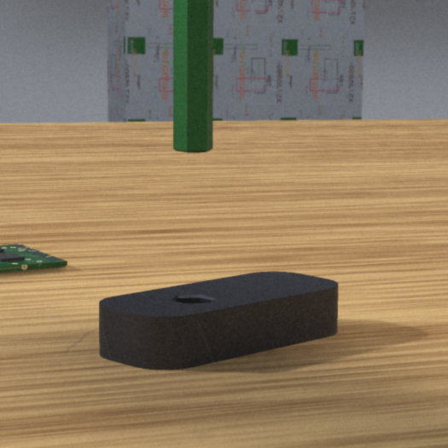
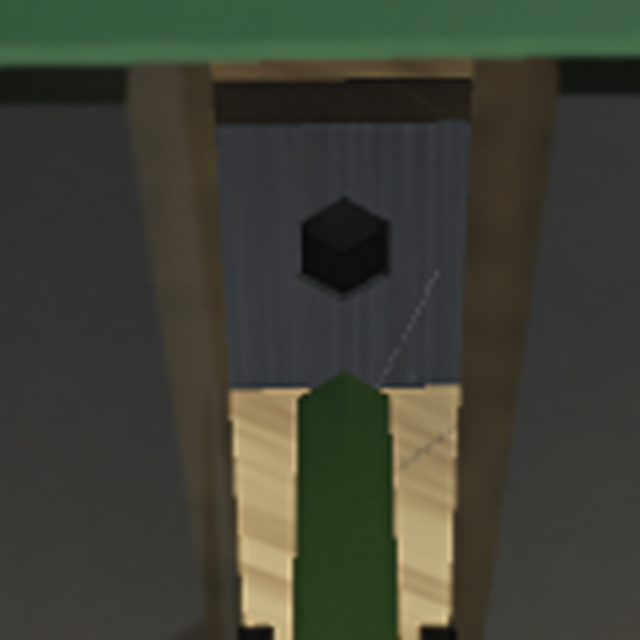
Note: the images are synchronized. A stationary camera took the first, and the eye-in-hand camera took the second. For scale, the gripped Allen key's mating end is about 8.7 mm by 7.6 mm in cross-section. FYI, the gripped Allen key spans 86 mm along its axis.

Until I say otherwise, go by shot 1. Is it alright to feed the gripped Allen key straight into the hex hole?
Yes. It's lined up and straight, so guide it straight in.
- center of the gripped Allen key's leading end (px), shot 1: [193, 151]
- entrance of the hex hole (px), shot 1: [193, 299]
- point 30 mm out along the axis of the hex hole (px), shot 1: [193, 164]
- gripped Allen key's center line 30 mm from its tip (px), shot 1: [193, 11]
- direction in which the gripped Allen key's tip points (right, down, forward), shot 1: [-0.03, 0.98, 0.20]
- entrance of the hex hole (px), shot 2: [342, 250]
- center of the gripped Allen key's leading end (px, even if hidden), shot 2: [344, 417]
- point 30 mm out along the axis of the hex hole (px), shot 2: [343, 398]
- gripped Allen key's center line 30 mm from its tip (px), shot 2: [346, 616]
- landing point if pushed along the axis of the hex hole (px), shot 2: [343, 252]
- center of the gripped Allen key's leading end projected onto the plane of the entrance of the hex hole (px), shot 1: [192, 299]
